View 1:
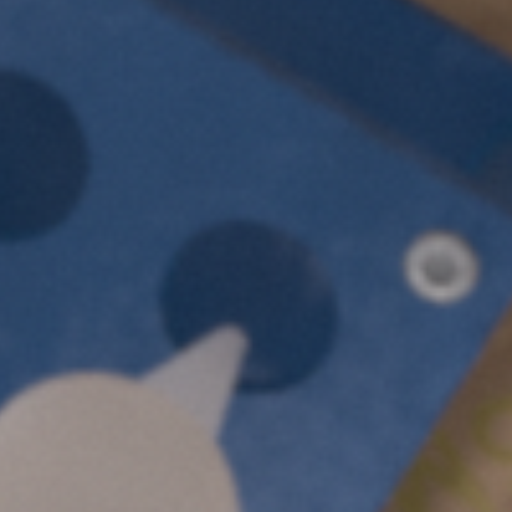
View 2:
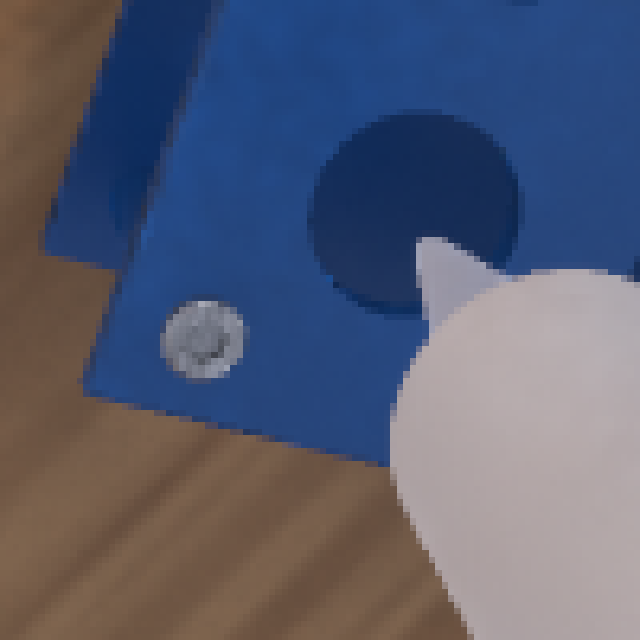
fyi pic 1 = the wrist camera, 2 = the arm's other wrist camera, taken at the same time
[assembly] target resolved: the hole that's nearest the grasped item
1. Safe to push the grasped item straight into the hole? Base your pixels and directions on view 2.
Yes. It's lined up and straight, so slide it straight in.
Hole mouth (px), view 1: x=248, y=308
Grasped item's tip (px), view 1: x=230, y=341
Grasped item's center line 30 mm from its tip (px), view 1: x=121, y=481
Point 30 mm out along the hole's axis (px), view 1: x=144, y=440
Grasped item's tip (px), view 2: x=431, y=252
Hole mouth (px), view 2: x=416, y=215
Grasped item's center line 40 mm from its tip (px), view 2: x=584, y=468
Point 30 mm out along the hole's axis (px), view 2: x=517, y=355
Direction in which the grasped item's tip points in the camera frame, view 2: [-0.37, -0.18, 0.91]
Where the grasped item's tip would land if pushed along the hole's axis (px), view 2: x=407, y=217
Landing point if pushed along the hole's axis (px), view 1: x=256, y=308
